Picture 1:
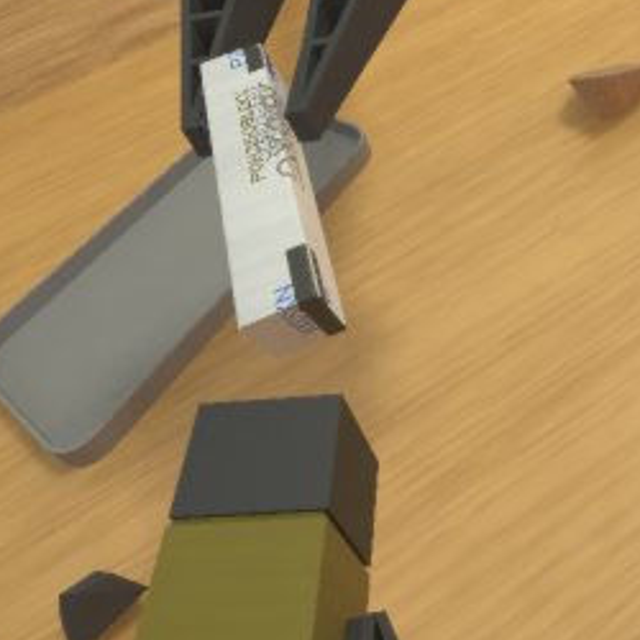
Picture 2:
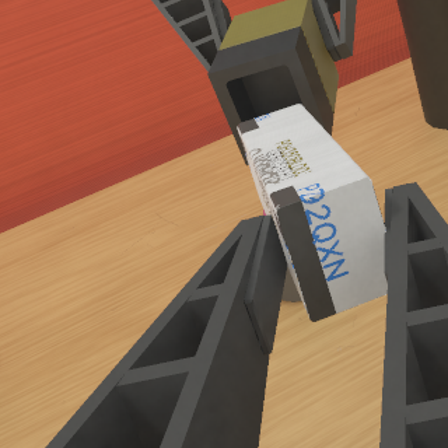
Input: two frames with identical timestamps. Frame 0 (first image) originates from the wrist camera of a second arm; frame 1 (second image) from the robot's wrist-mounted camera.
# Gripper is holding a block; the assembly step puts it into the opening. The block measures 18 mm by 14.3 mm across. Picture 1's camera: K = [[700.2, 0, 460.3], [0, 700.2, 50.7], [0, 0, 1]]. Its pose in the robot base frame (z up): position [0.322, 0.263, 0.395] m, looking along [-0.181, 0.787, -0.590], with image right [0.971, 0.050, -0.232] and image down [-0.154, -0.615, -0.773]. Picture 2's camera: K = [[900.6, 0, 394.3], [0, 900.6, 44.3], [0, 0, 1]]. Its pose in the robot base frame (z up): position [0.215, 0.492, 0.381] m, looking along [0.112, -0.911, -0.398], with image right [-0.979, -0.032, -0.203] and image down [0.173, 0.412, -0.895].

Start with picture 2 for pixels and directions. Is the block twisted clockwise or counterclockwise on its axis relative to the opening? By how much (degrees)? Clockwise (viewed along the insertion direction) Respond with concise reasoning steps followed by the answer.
Across its tip, its midline runs from [248, 164] to [313, 142]
Matched to the opening, that would run from [249, 166] to [313, 140]
So it's rolled about 3° clockwise
Answer: Clockwise, 3°

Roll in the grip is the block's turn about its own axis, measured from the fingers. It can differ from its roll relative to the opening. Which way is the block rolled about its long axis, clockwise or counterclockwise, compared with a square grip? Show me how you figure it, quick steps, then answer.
Across its tip, its midline runs from [248, 164] to [313, 142]
Square in the fingers, that would run from [248, 163] to [314, 143]
So it's rolled about 2° counterclockwise
Answer: Counterclockwise

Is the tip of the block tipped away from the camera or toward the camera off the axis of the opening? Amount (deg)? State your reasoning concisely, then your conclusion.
Tip at [281, 153]
50 mm back along its center line: [324, 223]
If it were straight, that would be at [247, 304]
The difference has a component of 83.3 px toward the camera
At about 5.31 px/mm, that's 83.3 / 5.31 = 15.7 mm
Its back end leans asin(15.7 / 50) = 18° that way, so its tip points away from the camera
Answer: Away, 18°

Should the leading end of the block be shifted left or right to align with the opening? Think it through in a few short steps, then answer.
Tip at [281, 153], opening at [270, 108]
Gap along the axis ≈ 19.0 mm
Pushed straight in, it lands at [290, 113]
Its miss has a component of 21.1 px right
Scale that way ≈ 4.37 px/mm
Offset = 21.1 / 4.37 = 4.8 mm
Answer: Left

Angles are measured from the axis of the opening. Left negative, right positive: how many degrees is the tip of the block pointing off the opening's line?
-10°

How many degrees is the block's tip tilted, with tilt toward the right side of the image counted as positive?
-10°
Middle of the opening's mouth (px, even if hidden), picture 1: [294, 434]
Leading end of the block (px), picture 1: [295, 329]
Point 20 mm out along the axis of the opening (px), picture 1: [315, 314]
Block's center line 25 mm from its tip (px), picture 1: [272, 211]
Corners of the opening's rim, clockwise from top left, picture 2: [224, 82], [287, 63], [314, 134], [253, 151]
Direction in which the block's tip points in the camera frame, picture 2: [-0.26, -0.10, 0.96]
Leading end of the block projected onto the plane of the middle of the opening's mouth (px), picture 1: [274, 443]

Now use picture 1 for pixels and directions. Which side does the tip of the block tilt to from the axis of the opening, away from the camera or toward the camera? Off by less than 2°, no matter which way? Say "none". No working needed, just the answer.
Away

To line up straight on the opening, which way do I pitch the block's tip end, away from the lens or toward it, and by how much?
Toward the lens, 3°

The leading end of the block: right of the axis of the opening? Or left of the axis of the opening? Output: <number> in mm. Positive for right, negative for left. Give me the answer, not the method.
-2.8

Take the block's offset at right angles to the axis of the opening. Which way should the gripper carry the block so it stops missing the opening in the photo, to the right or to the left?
It should carry it to the right.
